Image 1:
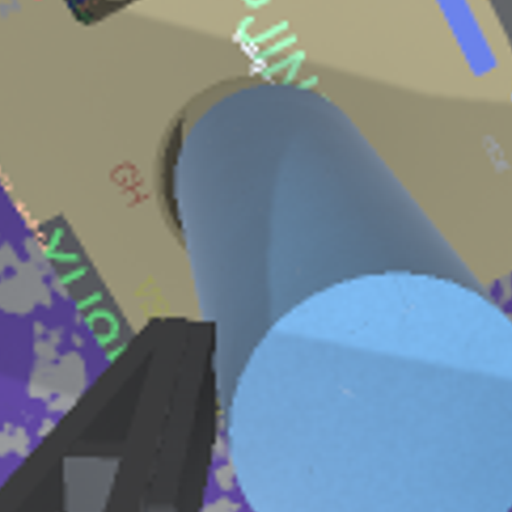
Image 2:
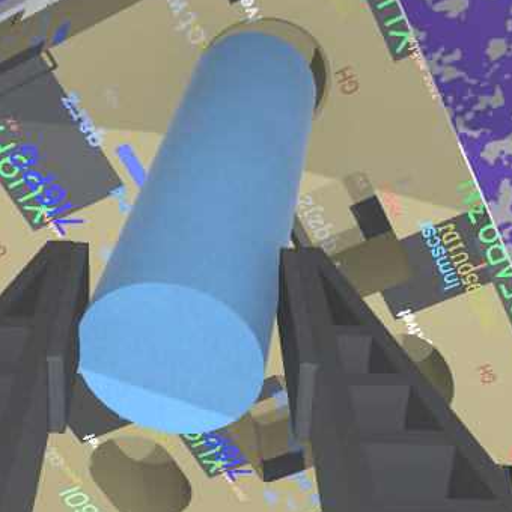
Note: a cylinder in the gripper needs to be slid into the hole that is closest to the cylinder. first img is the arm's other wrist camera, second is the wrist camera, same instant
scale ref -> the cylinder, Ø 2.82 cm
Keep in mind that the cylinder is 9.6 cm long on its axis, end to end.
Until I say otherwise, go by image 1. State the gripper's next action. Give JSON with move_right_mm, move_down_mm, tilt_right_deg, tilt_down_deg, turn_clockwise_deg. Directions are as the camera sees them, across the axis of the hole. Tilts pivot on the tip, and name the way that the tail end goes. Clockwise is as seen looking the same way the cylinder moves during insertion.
{"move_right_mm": -2.3, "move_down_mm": 0.6, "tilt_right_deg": -10, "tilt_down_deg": 1, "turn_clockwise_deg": 0}
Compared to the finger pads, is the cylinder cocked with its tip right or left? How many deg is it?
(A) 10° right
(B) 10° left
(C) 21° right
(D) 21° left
B
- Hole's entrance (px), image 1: (259, 180)
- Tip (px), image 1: (274, 182)
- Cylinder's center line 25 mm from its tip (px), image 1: (294, 226)
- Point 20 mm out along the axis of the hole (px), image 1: (248, 216)
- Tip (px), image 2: (252, 92)
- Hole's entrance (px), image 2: (262, 83)
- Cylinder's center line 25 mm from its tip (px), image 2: (236, 142)
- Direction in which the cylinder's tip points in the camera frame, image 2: [0.20, -0.54, 0.82]
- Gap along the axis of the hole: 3.6 mm
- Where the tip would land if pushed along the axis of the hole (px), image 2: (251, 85)
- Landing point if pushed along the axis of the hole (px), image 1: (275, 176)
